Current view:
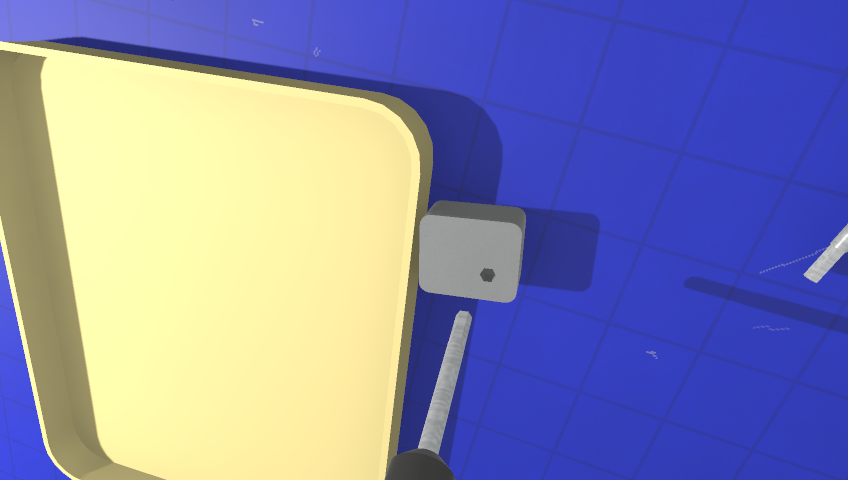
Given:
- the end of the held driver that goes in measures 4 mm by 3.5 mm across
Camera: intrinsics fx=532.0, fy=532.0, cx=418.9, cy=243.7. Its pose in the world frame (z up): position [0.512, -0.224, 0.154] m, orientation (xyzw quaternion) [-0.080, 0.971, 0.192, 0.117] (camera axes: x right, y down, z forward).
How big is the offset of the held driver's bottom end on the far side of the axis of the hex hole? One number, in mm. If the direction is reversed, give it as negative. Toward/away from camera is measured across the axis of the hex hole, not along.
0.6
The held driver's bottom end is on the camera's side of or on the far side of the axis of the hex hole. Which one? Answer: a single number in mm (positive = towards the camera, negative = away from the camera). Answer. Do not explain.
-0.6
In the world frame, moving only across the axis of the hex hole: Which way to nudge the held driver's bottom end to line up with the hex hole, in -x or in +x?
-x
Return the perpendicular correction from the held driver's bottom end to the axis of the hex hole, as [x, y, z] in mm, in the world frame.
[-2.2, -0.3, 0.0]
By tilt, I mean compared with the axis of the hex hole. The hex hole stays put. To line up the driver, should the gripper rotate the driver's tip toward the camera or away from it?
Rotate the tip 13° away from the camera.
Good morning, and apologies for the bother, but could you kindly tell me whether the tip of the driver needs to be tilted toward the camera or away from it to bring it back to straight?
Away
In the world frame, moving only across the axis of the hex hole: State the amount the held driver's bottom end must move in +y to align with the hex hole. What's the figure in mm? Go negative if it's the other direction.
-0.3
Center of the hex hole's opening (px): [487, 275]
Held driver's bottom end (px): [464, 315]
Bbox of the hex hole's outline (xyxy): [480, 268, 495, 282]
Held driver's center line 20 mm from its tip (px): [447, 378]
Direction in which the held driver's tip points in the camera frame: [0.25, -0.57, 0.78]
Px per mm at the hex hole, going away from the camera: 3.1
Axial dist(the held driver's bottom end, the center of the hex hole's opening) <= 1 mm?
No
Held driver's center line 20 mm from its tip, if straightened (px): [447, 360]
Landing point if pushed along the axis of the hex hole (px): [480, 274]
